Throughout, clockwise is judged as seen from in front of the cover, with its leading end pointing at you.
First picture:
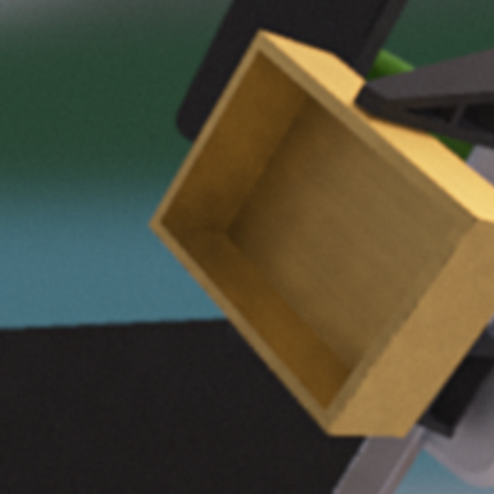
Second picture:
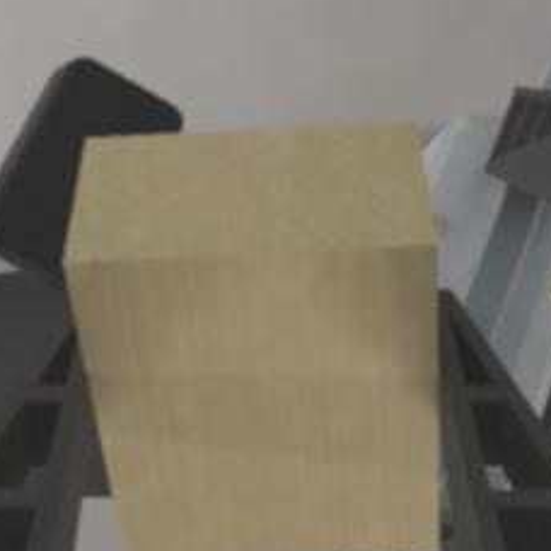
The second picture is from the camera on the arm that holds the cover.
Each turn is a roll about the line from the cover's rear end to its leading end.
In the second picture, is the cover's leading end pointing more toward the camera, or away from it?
Away

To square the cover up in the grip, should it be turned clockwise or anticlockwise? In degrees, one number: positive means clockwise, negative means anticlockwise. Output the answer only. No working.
-4.1

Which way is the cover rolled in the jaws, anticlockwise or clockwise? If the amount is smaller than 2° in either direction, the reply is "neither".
Clockwise

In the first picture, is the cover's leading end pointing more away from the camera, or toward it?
Toward
